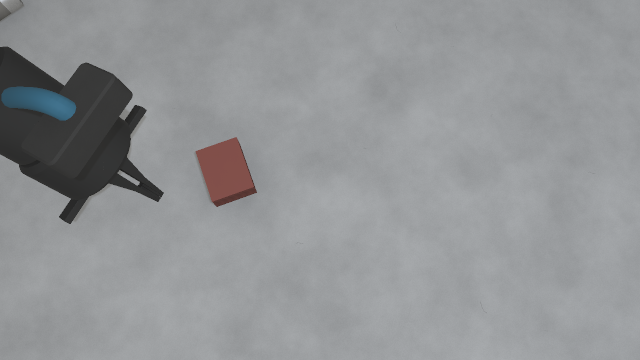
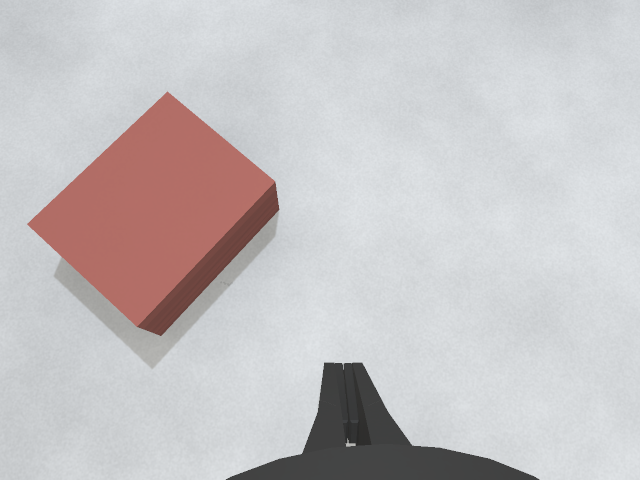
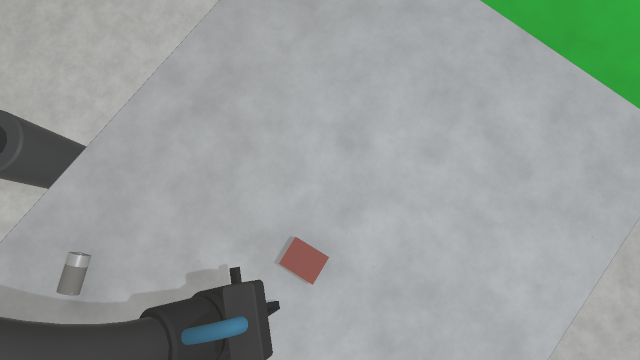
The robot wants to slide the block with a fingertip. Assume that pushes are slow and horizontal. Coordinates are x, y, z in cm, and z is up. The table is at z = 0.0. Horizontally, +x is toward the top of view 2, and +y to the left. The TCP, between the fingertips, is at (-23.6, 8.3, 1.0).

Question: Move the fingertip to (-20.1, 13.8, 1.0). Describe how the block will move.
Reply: It slides, and turns clockwise by about 35° (seen from above).
